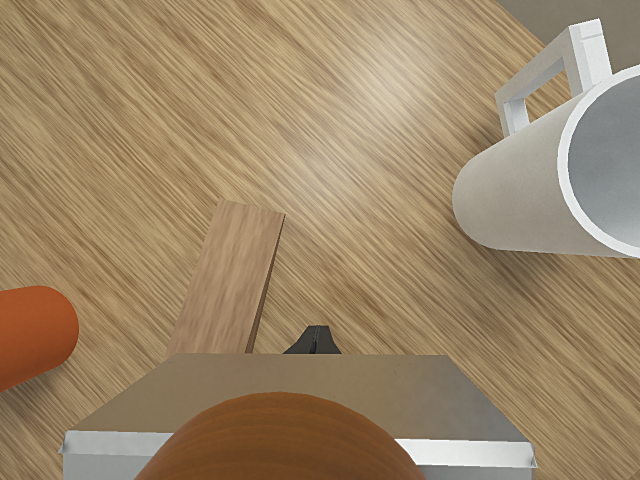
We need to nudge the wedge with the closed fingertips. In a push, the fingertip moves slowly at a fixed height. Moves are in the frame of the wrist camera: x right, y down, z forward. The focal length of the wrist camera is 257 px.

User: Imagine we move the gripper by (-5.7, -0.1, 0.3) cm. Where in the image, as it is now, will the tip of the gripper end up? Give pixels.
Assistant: (231, 332)

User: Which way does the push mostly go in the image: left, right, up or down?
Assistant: left

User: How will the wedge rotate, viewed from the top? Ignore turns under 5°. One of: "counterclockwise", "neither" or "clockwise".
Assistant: clockwise
